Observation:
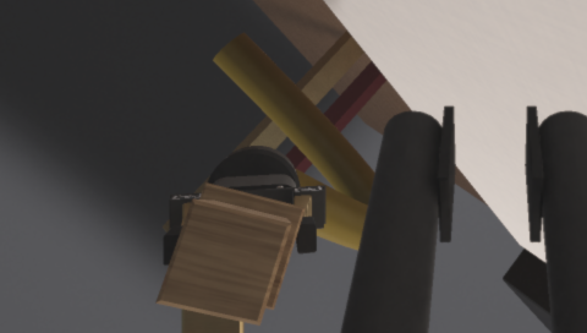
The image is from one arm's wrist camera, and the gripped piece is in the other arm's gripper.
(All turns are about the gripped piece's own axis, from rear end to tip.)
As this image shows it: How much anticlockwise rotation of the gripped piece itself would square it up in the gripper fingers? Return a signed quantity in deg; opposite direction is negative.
18.1
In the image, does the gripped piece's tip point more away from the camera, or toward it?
Toward
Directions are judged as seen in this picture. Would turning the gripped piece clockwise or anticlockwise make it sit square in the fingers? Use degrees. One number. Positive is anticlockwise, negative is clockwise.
18.1
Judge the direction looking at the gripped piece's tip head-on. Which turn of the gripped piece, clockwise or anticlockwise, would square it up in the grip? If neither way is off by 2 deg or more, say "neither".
Anticlockwise
